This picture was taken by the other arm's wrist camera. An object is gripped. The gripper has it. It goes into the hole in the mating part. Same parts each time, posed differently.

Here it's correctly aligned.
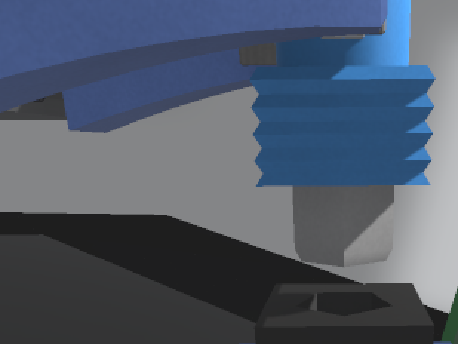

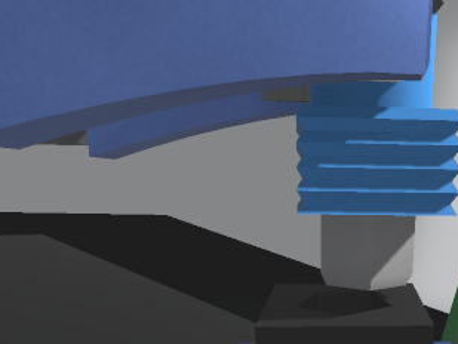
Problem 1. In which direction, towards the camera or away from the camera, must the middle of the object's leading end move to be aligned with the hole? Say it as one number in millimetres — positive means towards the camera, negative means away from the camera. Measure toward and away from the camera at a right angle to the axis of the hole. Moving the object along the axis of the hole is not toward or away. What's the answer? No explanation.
4.9
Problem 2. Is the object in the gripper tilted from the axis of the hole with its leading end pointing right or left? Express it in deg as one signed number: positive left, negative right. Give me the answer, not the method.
1
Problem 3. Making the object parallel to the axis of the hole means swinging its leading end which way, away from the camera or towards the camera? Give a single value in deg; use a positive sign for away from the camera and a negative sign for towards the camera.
3
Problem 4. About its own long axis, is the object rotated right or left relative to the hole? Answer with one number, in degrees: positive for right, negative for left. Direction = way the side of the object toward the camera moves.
4
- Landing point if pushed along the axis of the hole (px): [364, 296]

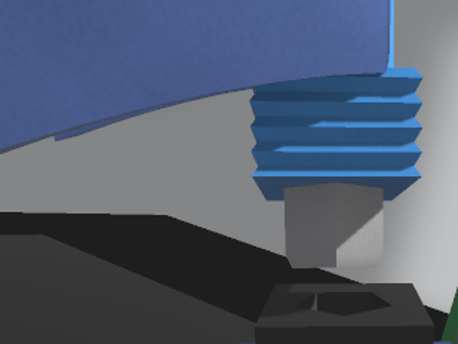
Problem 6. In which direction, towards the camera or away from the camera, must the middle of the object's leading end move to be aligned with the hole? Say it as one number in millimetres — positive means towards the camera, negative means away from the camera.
-0.4
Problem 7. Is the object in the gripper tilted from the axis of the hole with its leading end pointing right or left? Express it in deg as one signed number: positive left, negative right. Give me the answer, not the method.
0
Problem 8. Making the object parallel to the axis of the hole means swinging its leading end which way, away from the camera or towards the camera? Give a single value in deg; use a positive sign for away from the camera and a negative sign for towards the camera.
12
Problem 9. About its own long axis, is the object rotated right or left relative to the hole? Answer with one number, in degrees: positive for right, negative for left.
4
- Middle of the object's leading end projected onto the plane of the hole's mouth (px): [334, 302]

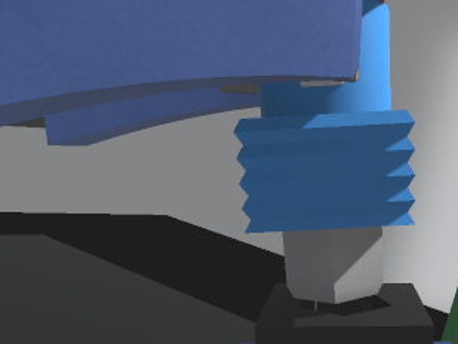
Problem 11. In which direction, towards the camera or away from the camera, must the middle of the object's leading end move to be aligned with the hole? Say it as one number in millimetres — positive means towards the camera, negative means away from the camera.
-0.8
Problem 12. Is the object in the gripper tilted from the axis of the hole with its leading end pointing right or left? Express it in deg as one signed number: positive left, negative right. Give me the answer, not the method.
-2
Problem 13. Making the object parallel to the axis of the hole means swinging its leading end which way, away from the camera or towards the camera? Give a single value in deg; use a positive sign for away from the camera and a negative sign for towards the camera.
0
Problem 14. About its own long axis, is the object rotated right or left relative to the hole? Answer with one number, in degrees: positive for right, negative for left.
0
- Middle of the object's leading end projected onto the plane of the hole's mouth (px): [336, 303]

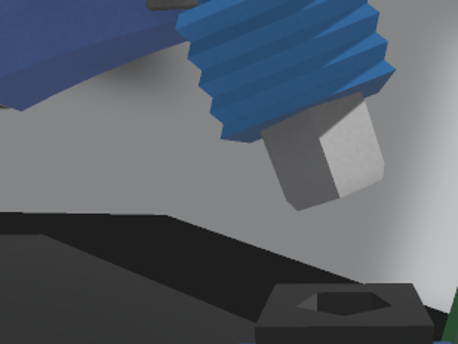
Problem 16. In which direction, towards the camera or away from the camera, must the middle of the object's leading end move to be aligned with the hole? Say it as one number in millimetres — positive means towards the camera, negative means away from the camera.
-2.6
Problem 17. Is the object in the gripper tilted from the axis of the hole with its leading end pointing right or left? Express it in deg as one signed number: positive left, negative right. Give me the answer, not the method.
-19
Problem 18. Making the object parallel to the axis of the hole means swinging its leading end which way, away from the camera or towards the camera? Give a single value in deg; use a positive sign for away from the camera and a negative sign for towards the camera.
0
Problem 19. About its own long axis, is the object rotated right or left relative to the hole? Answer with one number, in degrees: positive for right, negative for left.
1
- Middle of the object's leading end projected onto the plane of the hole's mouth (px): [340, 305]

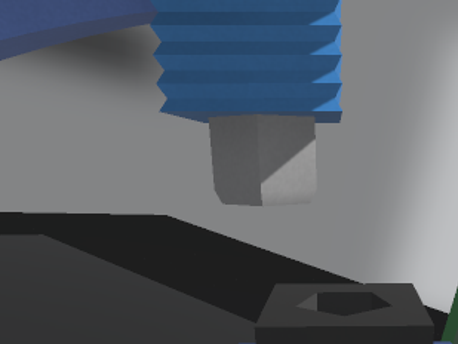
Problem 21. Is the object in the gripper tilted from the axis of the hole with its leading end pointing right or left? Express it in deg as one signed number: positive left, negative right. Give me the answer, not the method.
0
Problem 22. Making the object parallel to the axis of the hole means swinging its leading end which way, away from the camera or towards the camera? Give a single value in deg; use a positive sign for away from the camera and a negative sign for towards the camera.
1
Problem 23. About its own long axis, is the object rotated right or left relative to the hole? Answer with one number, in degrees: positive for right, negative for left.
1
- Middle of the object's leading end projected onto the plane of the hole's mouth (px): [273, 302]

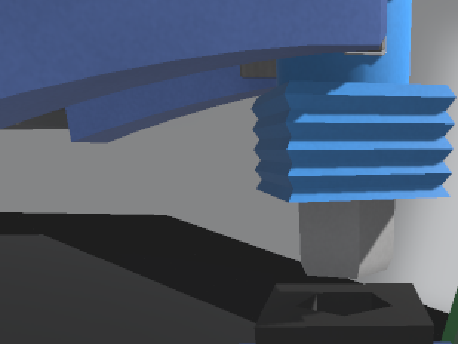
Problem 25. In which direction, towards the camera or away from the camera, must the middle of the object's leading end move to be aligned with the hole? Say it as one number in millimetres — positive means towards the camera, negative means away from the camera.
0.0
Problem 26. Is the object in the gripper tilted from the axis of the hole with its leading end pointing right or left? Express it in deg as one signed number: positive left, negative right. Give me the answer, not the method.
0
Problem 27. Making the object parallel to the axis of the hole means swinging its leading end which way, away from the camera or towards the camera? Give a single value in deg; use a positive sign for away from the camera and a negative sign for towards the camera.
0
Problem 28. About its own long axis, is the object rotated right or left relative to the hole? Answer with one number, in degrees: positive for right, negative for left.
17
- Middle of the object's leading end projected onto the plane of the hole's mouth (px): [343, 302]

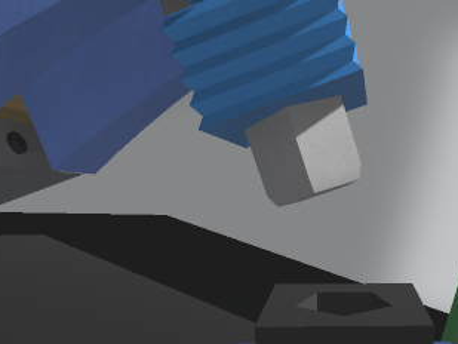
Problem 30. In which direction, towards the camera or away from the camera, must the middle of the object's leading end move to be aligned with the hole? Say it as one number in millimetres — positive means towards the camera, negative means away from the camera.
2.6
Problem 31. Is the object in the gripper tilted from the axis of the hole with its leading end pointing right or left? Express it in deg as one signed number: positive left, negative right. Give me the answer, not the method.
-17
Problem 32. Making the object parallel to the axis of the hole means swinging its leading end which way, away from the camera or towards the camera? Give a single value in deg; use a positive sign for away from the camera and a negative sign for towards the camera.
6
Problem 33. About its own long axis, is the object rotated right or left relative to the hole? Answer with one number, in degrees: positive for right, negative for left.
-3
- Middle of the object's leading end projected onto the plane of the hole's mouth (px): [321, 299]
